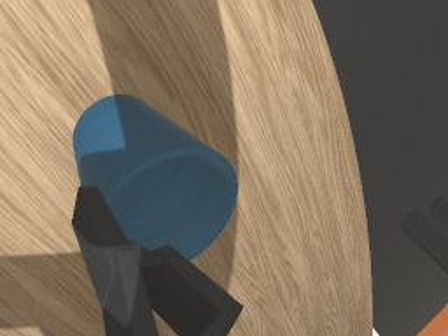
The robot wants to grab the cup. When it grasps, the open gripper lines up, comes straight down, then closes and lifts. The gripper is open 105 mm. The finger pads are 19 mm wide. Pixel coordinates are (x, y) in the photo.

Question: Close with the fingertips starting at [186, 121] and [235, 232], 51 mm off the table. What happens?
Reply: A finger hits the cup on the way in.
